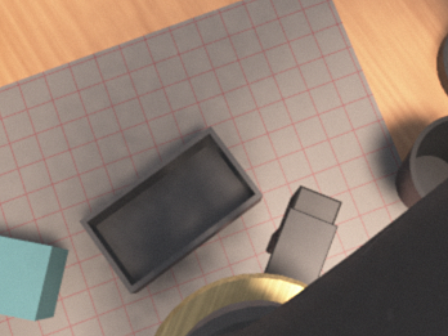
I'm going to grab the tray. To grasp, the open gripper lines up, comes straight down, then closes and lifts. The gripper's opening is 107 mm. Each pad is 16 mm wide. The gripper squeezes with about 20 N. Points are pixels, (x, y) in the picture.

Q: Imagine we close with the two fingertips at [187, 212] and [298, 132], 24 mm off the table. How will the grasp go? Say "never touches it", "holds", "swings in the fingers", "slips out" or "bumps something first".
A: holds
